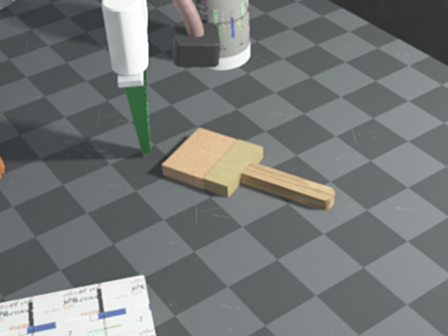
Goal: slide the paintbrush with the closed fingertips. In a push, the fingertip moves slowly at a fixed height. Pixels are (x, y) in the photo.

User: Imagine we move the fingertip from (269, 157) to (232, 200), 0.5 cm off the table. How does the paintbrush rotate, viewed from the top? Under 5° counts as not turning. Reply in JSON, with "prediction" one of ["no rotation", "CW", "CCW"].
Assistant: {"prediction": "CW"}
